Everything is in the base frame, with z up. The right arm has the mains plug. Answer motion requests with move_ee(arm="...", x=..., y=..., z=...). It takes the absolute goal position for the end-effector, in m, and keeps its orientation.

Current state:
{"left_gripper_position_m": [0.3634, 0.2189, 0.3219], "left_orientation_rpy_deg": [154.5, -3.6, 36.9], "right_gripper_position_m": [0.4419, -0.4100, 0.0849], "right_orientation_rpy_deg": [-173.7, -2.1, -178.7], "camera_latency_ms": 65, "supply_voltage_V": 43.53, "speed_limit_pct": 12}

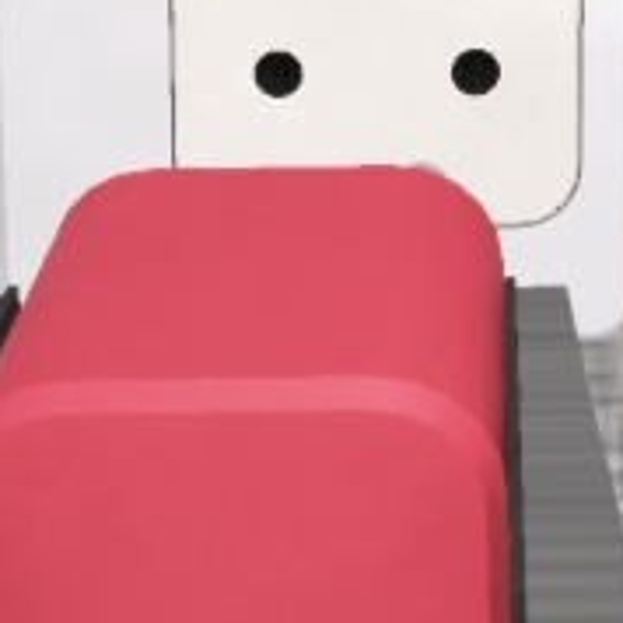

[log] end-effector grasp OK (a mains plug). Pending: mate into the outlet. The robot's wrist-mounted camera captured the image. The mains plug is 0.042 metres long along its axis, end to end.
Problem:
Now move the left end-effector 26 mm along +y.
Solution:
move_ee(arm="left", x=0.3634, y=0.2449, z=0.3219)
